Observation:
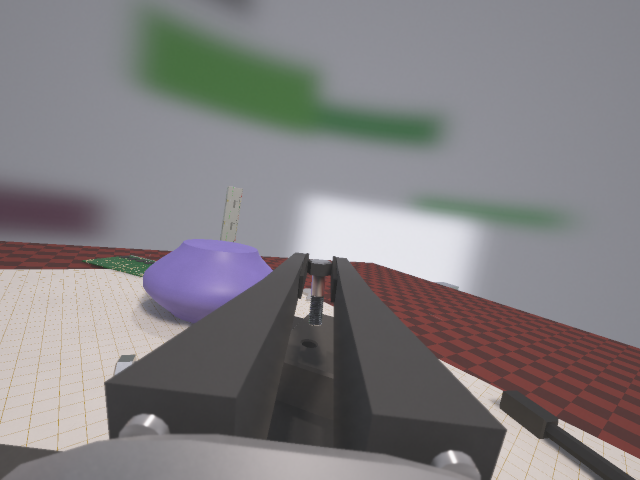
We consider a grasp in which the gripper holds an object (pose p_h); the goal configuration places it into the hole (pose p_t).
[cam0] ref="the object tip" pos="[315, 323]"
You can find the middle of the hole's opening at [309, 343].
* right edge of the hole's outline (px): [316, 344]
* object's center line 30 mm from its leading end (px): [319, 272]
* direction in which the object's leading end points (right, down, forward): [-0.08, 0.99, 0.07]
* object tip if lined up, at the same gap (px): [312, 323]
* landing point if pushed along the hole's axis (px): [311, 343]
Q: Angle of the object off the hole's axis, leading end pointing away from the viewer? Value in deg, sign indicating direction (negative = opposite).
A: 0
